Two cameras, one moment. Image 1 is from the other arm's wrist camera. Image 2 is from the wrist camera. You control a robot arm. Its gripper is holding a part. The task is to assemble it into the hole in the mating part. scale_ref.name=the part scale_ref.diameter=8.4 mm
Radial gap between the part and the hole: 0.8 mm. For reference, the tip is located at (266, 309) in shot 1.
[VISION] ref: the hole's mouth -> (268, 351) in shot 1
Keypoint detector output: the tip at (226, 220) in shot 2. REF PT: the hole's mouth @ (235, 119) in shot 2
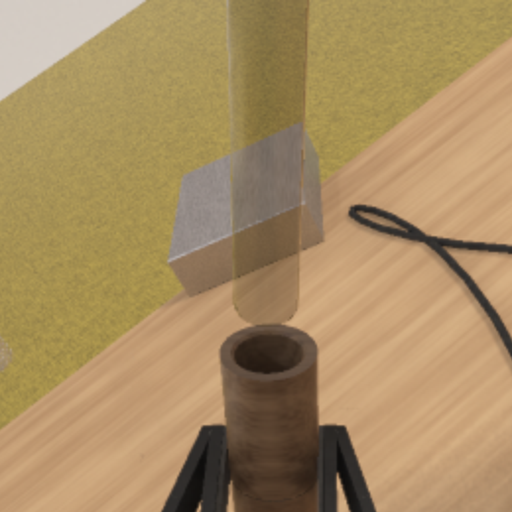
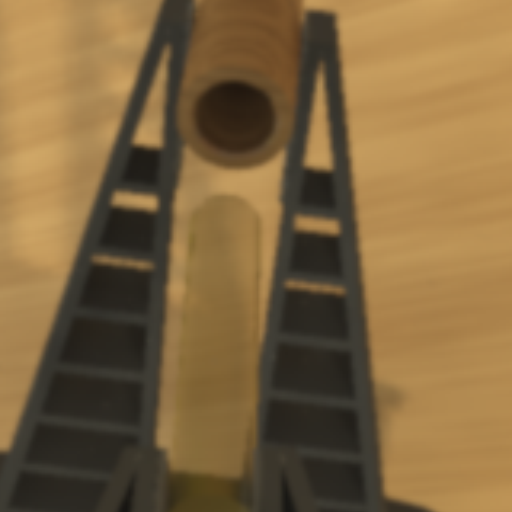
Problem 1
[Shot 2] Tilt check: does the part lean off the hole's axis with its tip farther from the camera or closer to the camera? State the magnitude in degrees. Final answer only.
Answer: 2 degrees closer
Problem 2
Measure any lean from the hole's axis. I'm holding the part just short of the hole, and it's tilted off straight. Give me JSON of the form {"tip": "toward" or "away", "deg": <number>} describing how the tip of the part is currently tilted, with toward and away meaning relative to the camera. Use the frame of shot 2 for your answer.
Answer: {"tip": "toward", "deg": 2}
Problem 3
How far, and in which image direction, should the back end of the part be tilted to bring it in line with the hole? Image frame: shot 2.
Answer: 3° to the left
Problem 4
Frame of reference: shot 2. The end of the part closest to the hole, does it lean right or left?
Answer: It leans left.
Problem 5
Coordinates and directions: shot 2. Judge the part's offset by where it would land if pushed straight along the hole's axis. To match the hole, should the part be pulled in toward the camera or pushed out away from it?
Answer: Pulled in
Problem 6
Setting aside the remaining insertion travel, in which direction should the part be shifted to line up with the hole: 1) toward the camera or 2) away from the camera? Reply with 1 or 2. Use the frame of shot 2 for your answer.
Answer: 1
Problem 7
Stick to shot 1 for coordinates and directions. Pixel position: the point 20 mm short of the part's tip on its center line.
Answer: (267, 166)
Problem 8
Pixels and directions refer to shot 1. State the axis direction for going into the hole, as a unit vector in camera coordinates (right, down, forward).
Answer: [0.00, 0.74, 0.67]
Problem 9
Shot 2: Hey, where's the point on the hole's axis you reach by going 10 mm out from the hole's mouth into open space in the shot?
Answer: (228, 163)
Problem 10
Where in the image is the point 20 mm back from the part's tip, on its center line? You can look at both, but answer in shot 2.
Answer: (220, 329)
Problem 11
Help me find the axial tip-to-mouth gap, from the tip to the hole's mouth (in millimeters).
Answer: 11.4
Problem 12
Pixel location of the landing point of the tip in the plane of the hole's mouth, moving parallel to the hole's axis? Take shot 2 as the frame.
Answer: (233, 169)
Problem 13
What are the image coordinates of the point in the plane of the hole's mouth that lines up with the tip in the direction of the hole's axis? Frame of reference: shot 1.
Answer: (269, 380)
